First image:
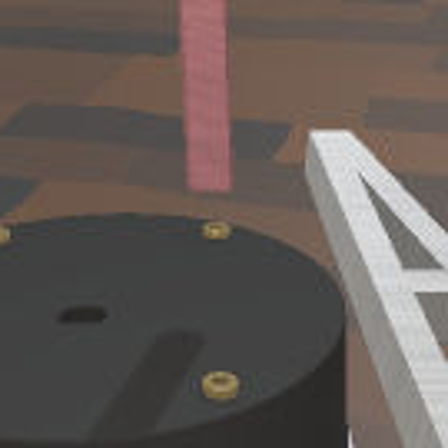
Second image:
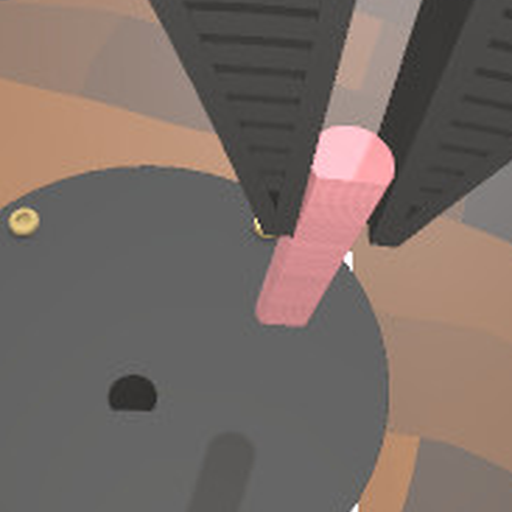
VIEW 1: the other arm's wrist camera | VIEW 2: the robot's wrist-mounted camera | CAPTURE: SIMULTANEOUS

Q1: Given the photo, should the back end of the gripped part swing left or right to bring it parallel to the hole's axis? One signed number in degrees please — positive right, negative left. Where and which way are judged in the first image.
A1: 0
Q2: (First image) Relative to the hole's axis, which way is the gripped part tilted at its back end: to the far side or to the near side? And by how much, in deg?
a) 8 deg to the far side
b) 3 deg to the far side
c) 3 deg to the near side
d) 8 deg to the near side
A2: d
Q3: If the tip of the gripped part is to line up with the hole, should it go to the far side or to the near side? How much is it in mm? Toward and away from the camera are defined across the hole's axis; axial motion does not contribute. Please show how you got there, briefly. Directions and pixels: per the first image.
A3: The first image: tip at (210,184), hole at (82,316)
The second image: tip at (282,310), hole at (132,397)
Let g be the gap along the axis, d the offset away from the first image's camera, and s the offset to the right in the first image
s ≈ 29.3 mm
In the first image it looks 25.5 mm out along the axis: 0.9 g + 0.44 d - 0.03 s = 25.5
In the second image it looks 13.1 mm out along the axis: 0.33 g + 0.94 d - 0.09 s = 13.1
Solving: g = 25.5 mm, d = 7.8 mm
Final answer: 7.8 mm to the near side
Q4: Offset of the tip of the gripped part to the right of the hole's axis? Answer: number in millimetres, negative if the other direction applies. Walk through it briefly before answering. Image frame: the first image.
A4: Tip at (210,184), hole at (82,316)
Gap along the axis ≈ 25.5 mm
Pushed straight in, it lands at (215,294)
Its miss has a component of 134.2 px right
Scale that way ≈ 4.59 px/mm
Offset = 134.2 / 4.59 = 29.2 mm
Final answer: 29.2
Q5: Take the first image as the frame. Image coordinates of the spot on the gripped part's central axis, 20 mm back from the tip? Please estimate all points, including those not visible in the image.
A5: (207,99)
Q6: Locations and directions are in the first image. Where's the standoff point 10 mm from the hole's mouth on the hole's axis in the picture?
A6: (79,273)
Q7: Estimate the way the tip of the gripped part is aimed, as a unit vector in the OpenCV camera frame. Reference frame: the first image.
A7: [0.08, 0.93, 0.37]
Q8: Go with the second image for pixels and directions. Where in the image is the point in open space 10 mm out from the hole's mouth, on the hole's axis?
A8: (130,381)
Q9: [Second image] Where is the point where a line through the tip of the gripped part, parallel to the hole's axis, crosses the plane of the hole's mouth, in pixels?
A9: (266,359)
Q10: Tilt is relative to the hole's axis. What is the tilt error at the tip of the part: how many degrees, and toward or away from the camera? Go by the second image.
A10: 8° away from the camera
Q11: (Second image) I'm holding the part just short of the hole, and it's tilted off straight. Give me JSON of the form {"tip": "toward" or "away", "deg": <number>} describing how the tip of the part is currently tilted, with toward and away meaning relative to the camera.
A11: {"tip": "away", "deg": 8}
